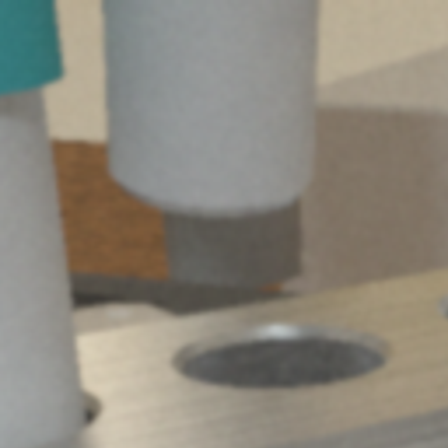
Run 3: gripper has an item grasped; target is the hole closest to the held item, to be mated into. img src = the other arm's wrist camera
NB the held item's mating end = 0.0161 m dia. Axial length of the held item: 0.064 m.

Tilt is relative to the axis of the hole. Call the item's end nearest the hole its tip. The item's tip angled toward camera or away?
away

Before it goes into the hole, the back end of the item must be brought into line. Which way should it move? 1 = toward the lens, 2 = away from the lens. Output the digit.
2

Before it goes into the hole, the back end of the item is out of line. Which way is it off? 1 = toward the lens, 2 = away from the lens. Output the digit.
1

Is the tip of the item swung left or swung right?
It's swung left.

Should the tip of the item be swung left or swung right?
It should be swung right.

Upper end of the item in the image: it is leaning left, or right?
right

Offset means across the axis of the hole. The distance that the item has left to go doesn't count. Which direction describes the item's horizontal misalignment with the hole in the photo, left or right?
Left

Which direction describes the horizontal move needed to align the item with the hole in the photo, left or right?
Right
